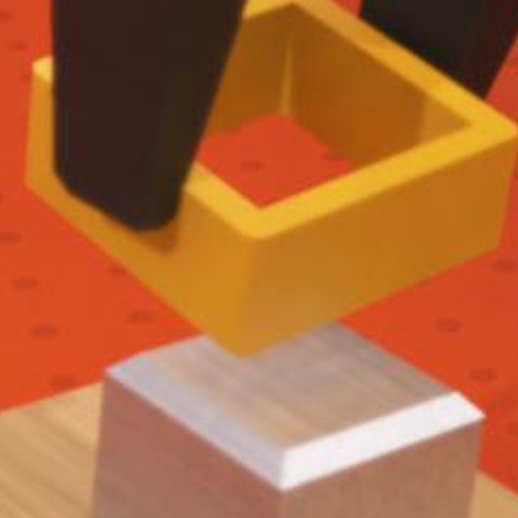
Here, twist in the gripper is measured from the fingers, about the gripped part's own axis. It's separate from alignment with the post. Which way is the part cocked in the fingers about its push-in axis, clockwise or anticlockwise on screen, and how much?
clockwise, 4°
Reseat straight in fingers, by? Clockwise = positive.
-4°
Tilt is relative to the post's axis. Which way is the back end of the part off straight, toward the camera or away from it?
Toward the camera, by 11°.
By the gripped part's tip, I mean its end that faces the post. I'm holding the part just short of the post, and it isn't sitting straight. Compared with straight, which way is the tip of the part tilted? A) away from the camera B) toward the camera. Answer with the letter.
A
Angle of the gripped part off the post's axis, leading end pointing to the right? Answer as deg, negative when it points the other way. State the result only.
-1
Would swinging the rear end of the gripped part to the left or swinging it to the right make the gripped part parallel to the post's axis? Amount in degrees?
1 degree left
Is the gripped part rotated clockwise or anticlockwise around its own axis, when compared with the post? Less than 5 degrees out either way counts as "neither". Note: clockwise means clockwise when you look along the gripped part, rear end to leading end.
neither
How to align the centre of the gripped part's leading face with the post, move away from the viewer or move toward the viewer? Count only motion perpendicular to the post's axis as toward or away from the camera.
Toward
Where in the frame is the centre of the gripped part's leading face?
(263, 213)
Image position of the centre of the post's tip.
(297, 373)
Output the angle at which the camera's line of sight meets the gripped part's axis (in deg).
56
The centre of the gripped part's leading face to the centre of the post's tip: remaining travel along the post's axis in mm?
7.4 mm
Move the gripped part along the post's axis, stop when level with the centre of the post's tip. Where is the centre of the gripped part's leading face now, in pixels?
(255, 283)
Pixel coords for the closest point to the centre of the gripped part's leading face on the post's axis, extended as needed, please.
(306, 299)
